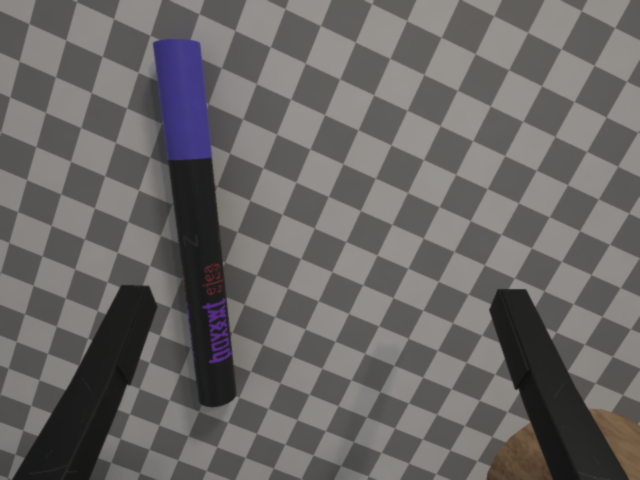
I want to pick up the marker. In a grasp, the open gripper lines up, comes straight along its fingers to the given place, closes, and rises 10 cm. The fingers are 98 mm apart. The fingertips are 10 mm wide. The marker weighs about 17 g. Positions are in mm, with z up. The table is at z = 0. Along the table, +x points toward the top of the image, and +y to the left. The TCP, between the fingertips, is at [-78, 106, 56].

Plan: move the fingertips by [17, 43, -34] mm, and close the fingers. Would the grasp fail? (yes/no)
yes
